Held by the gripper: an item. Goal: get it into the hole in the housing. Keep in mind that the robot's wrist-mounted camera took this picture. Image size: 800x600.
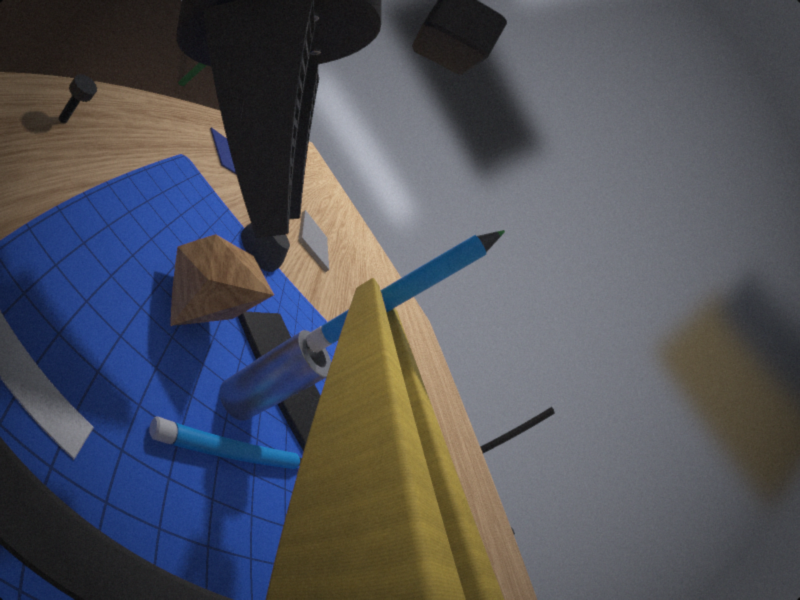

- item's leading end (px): (311, 344)

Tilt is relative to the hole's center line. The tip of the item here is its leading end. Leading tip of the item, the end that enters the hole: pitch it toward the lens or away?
Toward the lens

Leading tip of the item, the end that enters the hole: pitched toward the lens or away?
Away
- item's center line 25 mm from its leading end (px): (354, 318)
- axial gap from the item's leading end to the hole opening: 1.2 mm

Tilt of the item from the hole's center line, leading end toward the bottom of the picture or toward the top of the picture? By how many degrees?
0.5 degrees up
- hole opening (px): (316, 353)
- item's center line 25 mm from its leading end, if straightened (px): (354, 318)
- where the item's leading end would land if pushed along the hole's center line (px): (309, 345)
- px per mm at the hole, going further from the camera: 0.9

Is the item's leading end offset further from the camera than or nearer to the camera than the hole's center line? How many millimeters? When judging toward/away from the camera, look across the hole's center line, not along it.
2.1 mm nearer
